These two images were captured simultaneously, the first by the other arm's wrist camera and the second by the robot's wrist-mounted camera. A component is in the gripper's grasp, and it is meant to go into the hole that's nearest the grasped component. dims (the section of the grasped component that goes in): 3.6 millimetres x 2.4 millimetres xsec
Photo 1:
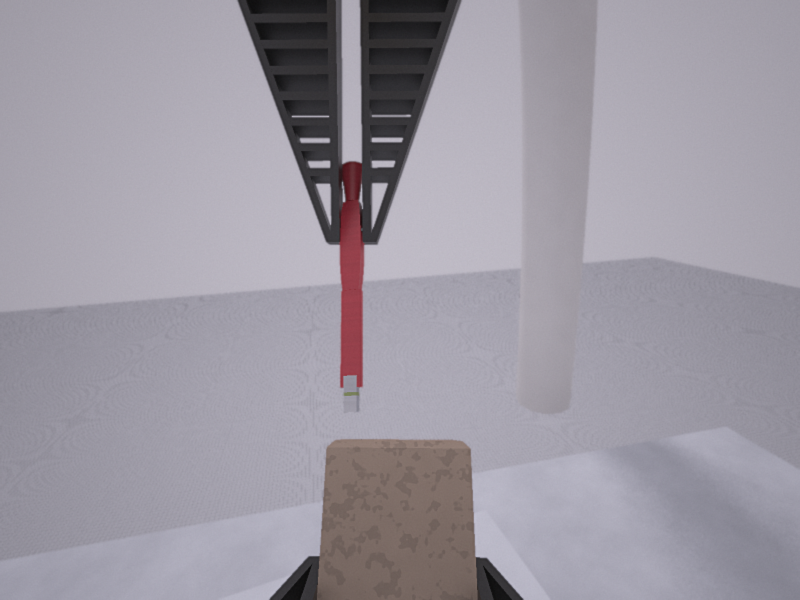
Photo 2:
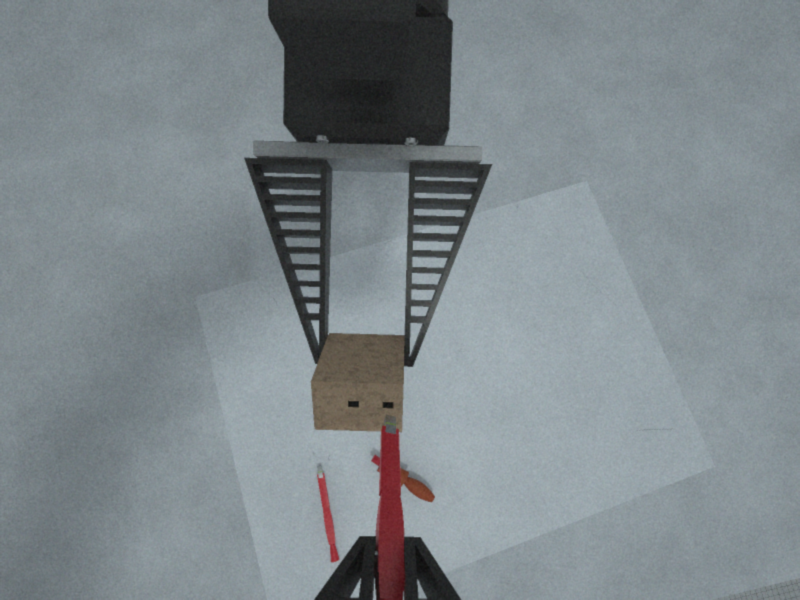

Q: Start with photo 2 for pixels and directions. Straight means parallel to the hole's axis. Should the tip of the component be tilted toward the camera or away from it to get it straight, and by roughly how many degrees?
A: Toward the camera, 2°

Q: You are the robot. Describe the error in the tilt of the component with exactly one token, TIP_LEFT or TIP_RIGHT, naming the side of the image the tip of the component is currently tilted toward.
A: TIP_LEFT

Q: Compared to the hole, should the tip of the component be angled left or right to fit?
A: Right.

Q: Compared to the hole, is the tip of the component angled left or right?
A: Left.

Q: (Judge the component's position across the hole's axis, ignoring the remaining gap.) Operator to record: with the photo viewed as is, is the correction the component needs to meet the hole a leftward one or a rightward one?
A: Leftward

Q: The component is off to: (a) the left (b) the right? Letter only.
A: b
